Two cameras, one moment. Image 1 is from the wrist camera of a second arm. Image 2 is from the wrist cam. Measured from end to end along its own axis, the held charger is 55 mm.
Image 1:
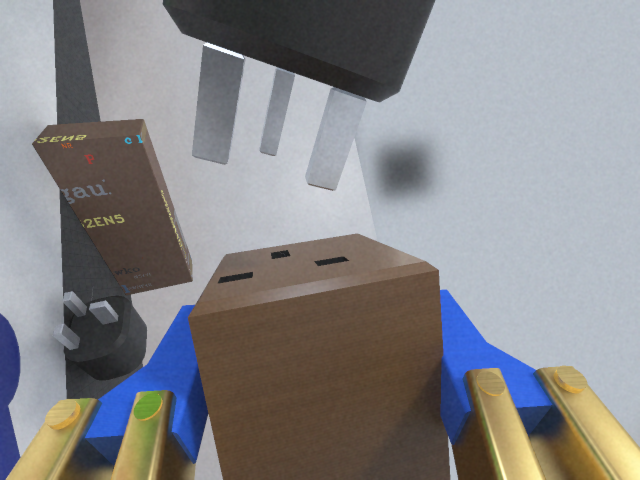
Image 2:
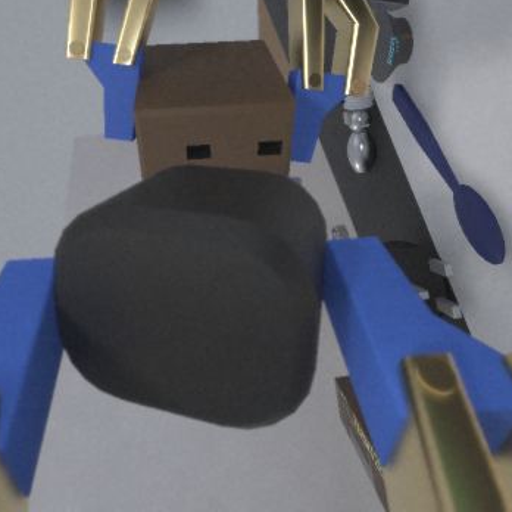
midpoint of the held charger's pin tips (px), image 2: (245, 214)
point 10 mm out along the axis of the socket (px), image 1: (276, 222)
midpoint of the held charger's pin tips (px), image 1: (267, 159)
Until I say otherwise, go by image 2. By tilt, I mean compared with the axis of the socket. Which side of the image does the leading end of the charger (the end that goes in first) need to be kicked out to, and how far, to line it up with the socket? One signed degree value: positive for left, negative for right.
16°
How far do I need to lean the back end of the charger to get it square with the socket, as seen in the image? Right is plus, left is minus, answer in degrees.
16°
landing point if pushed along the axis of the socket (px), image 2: (234, 162)
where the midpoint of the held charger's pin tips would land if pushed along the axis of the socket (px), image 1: (283, 264)
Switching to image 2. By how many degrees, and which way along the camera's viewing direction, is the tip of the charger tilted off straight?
26° away from the camera
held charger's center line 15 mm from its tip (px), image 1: (283, 89)
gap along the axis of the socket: 0.025 m
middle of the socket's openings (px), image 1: (282, 260)
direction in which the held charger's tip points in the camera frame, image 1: [-0.30, 0.84, 0.46]
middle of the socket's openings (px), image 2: (234, 175)
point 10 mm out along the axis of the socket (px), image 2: (237, 194)
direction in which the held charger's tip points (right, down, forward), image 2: [0.30, -0.18, 0.94]
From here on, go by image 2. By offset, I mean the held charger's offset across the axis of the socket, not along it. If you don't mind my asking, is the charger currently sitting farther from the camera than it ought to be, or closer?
closer
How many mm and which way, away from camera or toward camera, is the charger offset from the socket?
5 mm toward the camera.
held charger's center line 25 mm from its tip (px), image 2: (220, 250)
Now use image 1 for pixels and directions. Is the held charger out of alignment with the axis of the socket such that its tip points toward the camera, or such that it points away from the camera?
away
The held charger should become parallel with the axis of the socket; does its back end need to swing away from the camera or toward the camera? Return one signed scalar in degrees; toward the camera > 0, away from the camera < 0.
-23
